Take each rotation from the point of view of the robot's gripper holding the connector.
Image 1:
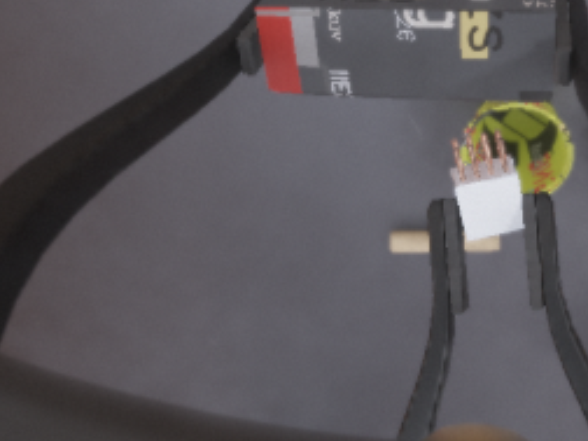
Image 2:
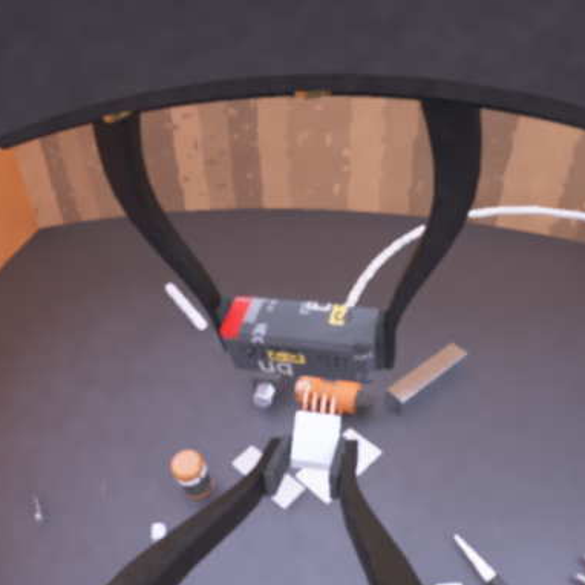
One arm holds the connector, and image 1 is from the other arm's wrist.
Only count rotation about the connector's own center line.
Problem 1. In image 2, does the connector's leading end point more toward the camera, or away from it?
away
